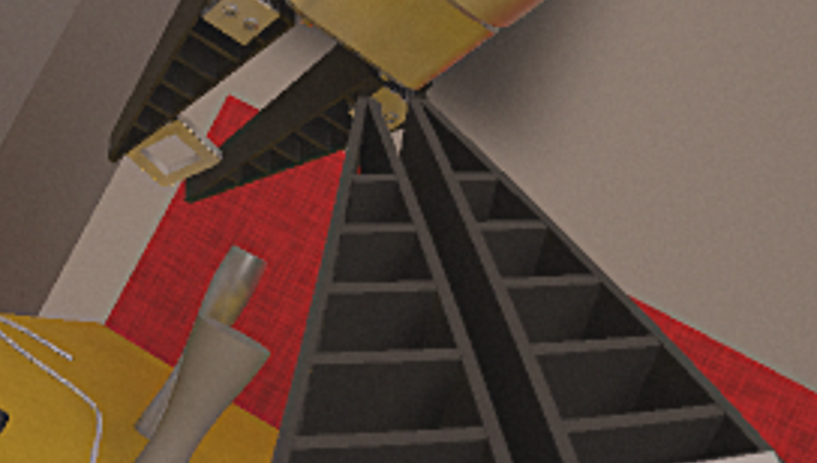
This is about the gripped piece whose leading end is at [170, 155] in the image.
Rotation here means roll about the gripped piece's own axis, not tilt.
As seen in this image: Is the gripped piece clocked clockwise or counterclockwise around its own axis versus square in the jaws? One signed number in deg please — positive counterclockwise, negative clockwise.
-15
